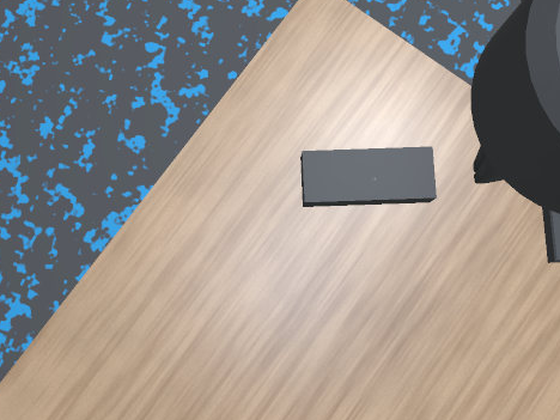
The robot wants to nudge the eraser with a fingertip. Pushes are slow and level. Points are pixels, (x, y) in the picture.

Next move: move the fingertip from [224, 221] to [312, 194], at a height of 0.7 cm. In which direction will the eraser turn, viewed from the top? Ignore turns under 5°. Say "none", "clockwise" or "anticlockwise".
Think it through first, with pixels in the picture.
In the picture, it goes mostly right.
The center of mass is at [366, 177].
The push's line passes through the center of mass.
Pushing right, through the center of mass, slides it with almost no turn.
Answer: none
